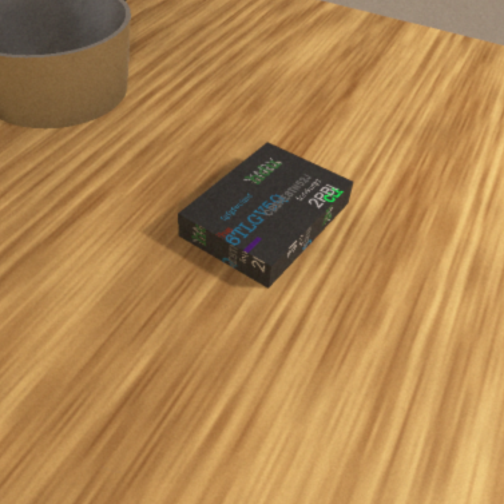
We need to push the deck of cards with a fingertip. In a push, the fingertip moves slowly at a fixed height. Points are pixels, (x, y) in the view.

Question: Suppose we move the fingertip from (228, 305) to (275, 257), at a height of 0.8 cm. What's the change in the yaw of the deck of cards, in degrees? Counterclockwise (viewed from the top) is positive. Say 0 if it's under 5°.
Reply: 10
